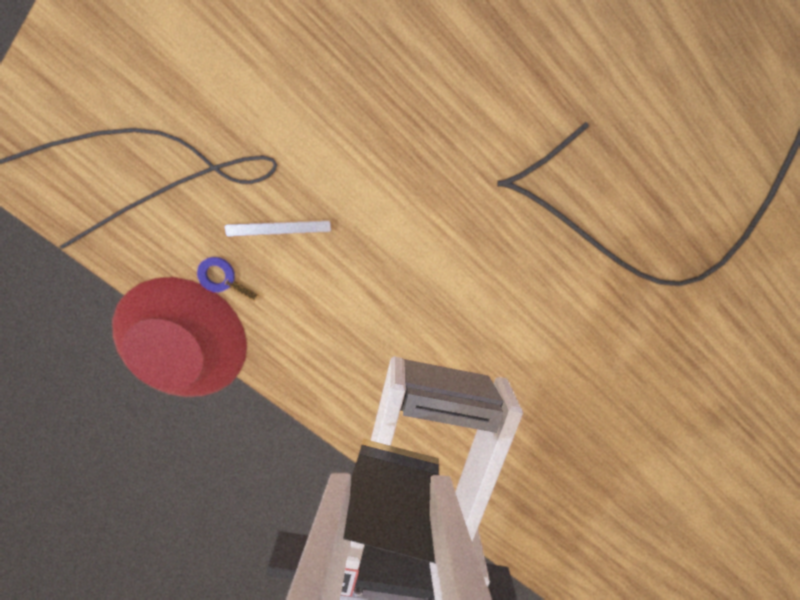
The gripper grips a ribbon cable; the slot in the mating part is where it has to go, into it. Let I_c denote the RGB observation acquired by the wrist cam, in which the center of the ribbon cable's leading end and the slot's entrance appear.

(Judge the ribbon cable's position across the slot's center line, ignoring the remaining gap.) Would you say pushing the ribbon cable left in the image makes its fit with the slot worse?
Yes
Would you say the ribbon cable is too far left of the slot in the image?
Yes
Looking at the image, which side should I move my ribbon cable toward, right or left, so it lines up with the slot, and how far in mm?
Right, 21.0 mm
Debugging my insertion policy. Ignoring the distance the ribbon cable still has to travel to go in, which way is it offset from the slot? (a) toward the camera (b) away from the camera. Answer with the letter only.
b
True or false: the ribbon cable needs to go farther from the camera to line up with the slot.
False
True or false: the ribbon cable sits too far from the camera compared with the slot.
True
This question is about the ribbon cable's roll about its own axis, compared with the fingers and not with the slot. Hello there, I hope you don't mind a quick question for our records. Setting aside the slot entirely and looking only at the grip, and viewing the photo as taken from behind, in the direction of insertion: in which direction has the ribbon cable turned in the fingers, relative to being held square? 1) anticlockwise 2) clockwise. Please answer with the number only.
2
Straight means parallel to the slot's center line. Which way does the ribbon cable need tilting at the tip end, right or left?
Left
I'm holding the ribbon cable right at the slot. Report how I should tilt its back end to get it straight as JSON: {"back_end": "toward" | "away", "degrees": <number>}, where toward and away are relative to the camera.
{"back_end": "away", "degrees": 5}
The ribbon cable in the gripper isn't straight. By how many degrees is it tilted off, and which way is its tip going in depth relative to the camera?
5°, tip away from the camera
